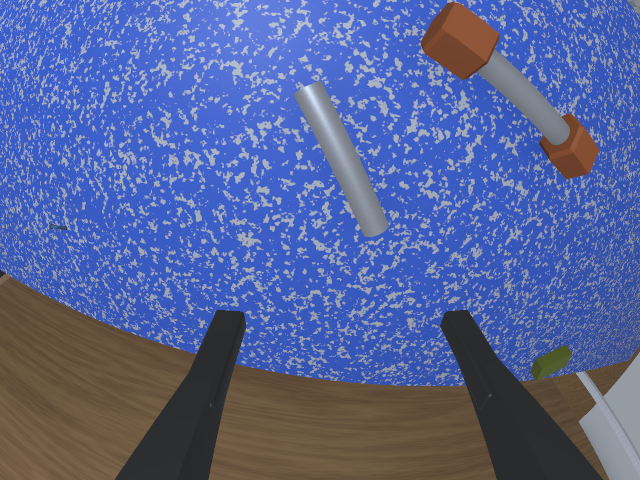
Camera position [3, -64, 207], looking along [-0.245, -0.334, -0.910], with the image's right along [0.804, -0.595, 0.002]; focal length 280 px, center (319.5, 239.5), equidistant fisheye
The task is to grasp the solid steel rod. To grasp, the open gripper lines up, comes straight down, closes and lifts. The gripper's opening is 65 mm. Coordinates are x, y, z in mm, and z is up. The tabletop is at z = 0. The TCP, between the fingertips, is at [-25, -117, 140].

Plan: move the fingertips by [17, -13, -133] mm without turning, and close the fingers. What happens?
It swings in the fingers, since they grip too far from its center of mass.
